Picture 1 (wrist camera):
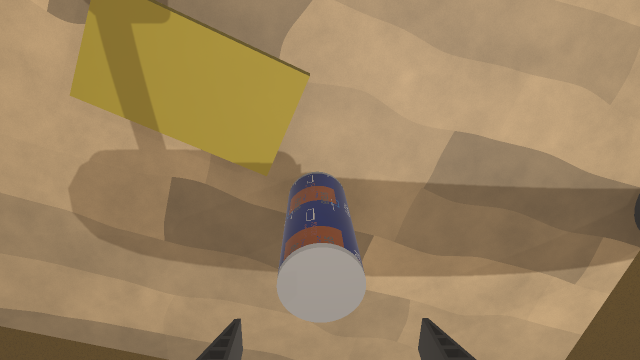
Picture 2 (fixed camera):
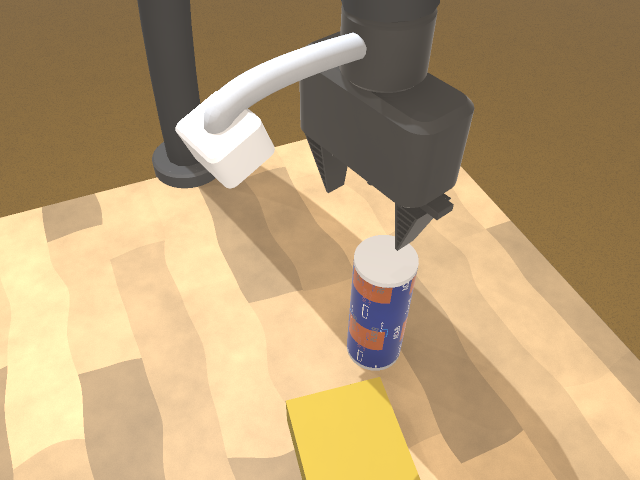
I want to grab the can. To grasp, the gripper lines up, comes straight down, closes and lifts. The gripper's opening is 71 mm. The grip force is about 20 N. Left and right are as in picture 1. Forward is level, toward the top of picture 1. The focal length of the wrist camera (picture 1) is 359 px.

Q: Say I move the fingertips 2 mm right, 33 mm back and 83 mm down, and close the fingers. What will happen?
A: It's held firmly, and lifts cleanly.

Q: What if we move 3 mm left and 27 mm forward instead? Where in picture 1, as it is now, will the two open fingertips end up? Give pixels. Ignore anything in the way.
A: (228, 276) and (418, 276)
